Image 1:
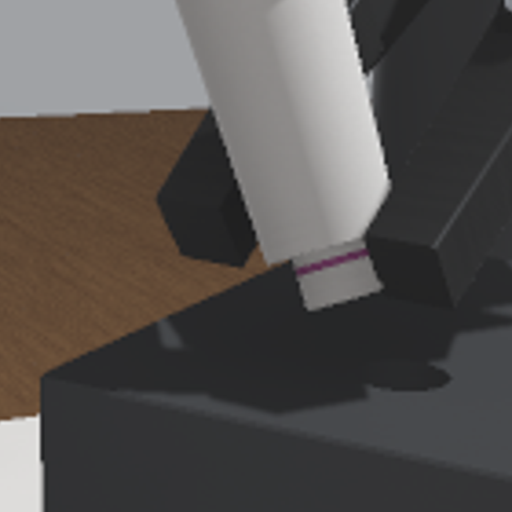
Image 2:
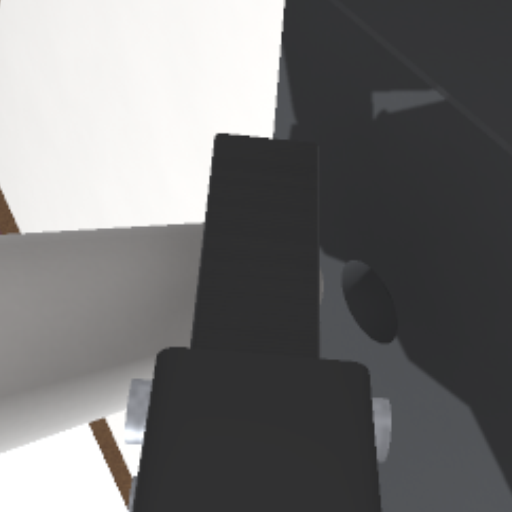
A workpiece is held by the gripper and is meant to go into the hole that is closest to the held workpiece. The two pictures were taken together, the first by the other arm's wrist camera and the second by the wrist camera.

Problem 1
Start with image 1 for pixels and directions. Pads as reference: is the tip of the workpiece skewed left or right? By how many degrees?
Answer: Right, 24°

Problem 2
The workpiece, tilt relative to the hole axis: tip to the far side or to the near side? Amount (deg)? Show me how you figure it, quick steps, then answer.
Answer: If it were straight, the workpiece would be seen about 74° from end-on
It's seen about 89° from end-on
Its rear end leans 89 - 74 = 15° to the far side, so its tip points to the near side
Answer: Near side, 15°

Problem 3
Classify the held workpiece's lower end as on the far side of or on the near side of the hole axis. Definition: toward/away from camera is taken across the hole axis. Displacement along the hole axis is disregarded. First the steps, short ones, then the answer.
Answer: Image 1: tip at [349, 298], hole at [402, 375]
Image 2: tip at [293, 281], hole at [368, 302]
Let g be the gap along the axis, d the offset away from image 1's camera, and s the offset to the right in image 1
s ≈ -7.1 mm
In image 1 it looks 9.1 mm out along the axis: 0.95 g + 0.32 d + 0.01 s = 9.1
In image 2 it looks 7.4 mm out along the axis: 0.88 g - 0.39 d + 0.28 s = 7.4
Solving: g = 10.1 mm, d = -1.3 mm
Answer: Near side

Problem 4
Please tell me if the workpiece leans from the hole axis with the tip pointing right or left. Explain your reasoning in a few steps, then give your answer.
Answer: Tip at [349, 298]
30 mm back along its center line: [279, 63]
If it were straight, that would be at [361, 54]
The difference has a component of 83.5 px left
At about 8.31 px/mm, that's 83.5 / 8.31 = 10.0 mm
Its rear end leans asin(10.0 / 30) = 19° that way, so its tip points right
Answer: Right

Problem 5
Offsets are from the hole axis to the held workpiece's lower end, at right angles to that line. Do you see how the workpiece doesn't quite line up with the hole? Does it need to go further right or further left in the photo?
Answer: It needs to go further right.

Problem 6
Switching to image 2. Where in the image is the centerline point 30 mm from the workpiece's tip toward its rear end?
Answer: [98, 321]

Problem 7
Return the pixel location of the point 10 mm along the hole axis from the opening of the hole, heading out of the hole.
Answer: [308, 332]

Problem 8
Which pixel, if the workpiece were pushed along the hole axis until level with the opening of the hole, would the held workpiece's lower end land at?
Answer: [355, 252]

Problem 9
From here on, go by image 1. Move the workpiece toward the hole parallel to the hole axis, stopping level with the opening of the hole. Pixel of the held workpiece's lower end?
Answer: [345, 376]
